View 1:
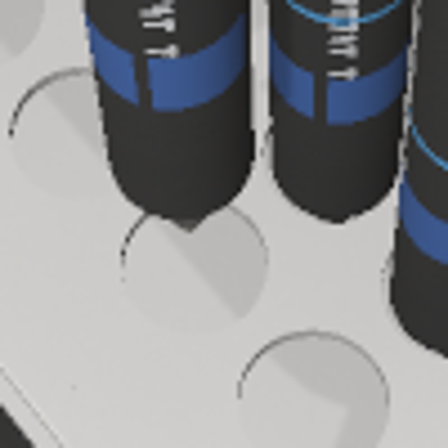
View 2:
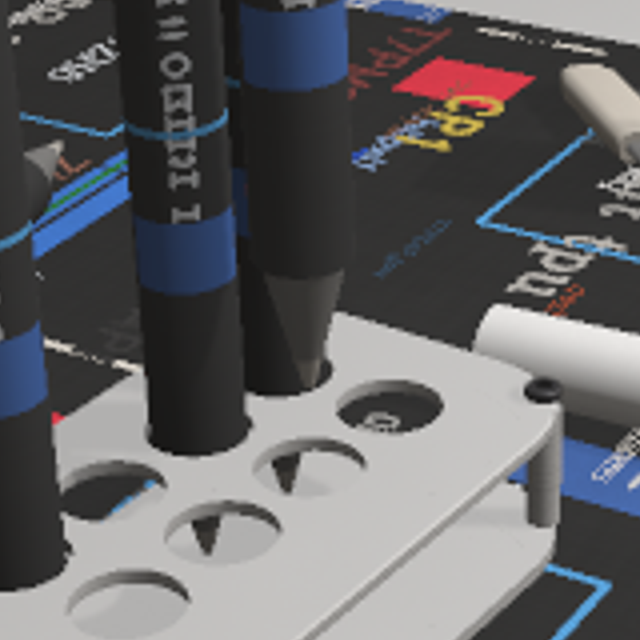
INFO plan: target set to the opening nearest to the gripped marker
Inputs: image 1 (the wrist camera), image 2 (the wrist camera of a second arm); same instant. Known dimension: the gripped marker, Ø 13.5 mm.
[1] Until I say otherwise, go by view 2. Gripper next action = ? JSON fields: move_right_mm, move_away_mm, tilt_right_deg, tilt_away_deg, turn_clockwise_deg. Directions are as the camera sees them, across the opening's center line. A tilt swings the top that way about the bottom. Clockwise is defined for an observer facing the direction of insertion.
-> {"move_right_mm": -0.6, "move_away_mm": 0.0, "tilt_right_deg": 0, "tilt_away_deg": 0, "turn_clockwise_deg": 0}
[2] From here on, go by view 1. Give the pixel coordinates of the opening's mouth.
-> [194, 263]
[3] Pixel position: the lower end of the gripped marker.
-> [188, 226]
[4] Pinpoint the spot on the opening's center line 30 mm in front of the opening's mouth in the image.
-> [183, 153]
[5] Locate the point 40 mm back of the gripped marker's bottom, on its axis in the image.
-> [172, 60]
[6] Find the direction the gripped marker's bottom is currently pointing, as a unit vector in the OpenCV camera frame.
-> [0.07, 0.45, 0.89]
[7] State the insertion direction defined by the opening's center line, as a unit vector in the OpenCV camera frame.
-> [0.07, 0.45, 0.89]
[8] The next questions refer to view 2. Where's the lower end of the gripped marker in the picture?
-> [309, 386]
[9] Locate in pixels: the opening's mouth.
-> [309, 466]
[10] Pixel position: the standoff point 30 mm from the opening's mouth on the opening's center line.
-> [299, 268]
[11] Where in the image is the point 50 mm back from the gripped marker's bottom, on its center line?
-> [292, 32]
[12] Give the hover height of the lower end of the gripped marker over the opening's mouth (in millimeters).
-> 12.5 mm
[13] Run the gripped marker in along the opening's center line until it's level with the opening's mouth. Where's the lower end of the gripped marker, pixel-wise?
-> [313, 466]
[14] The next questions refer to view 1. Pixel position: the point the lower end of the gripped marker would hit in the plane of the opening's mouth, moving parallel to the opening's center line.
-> [193, 269]
